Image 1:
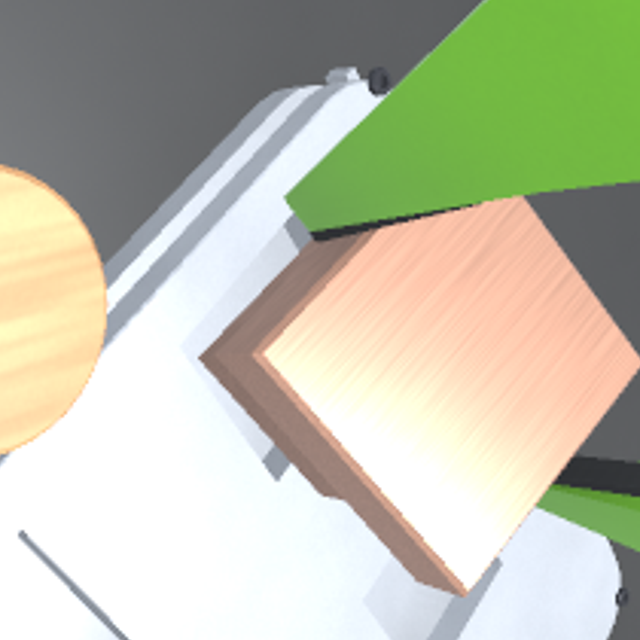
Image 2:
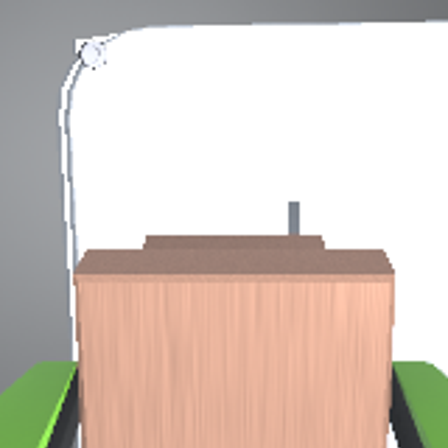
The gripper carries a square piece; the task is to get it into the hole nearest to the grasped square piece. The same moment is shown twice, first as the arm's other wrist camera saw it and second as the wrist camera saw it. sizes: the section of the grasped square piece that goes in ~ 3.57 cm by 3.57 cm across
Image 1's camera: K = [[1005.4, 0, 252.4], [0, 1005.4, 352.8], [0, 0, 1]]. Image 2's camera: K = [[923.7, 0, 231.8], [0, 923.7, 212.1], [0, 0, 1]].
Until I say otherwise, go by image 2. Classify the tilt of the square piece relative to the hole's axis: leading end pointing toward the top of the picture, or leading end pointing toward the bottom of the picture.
up
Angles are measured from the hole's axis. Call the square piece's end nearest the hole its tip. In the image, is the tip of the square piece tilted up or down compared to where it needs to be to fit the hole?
up
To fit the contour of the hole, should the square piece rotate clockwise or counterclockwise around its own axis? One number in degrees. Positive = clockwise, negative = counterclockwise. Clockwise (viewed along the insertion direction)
-1
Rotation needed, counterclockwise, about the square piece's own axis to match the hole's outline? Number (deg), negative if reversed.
1
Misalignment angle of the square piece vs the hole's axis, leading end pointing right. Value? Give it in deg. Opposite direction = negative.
18
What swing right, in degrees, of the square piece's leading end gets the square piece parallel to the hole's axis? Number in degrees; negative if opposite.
-18
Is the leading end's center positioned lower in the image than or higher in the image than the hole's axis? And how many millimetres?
lower, 2.0 mm
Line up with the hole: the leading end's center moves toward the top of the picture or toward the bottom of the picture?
up
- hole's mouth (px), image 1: (287,346)
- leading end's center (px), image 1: (322,360)
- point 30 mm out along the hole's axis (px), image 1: (407,365)
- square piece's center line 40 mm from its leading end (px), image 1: (450,358)
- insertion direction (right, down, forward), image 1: [-0.67, -0.12, 0.73]
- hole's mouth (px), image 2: (218,294)
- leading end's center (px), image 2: (234,315)
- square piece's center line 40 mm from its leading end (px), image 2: (234,407)
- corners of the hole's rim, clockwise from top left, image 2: (126,214), (299,200), (302,368), (135,391)
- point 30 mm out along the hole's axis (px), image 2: (264,330)
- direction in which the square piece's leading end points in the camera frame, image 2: [0.00, -0.27, 0.96]
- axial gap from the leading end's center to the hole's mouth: 10.8 mm
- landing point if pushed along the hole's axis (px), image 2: (219,303)
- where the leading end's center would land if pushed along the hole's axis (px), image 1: (282,353)
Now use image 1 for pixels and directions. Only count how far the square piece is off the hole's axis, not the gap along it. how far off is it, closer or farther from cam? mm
closer, 1.2 mm
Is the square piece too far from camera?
No
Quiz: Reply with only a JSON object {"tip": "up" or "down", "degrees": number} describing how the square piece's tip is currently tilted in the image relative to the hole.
{"tip": "down", "degrees": 5}
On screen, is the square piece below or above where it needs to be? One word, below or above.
below
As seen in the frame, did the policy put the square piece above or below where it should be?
Below
